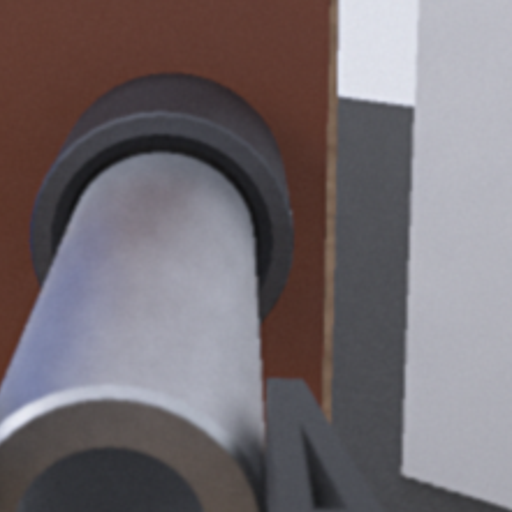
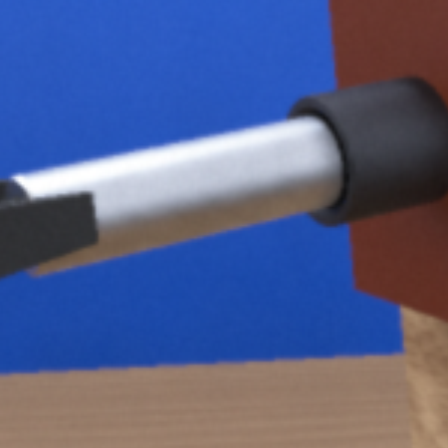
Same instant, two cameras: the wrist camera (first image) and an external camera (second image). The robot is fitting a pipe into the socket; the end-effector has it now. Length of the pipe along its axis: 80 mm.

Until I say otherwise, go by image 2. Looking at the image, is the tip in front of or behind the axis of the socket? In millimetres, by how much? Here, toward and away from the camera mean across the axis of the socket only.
0.0 mm
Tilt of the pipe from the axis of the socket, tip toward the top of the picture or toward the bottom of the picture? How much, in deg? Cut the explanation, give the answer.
0 degrees
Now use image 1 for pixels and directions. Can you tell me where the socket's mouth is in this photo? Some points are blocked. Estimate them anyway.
x=161, y=242
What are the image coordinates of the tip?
x=161, y=242
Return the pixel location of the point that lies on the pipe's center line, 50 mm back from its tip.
x=136, y=386
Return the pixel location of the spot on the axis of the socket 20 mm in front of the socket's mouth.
x=153, y=289
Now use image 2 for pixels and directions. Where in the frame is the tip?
x=316, y=161
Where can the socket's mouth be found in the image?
x=317, y=161
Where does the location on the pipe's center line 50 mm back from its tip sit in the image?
x=140, y=200
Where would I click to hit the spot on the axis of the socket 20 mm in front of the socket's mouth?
x=249, y=177
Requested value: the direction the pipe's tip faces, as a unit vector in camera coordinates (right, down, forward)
[0.84, -0.17, 0.51]
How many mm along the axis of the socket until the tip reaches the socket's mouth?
0.2 mm
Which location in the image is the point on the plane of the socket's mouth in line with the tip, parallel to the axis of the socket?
x=317, y=161
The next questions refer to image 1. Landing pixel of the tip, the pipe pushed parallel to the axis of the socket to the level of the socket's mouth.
x=161, y=241
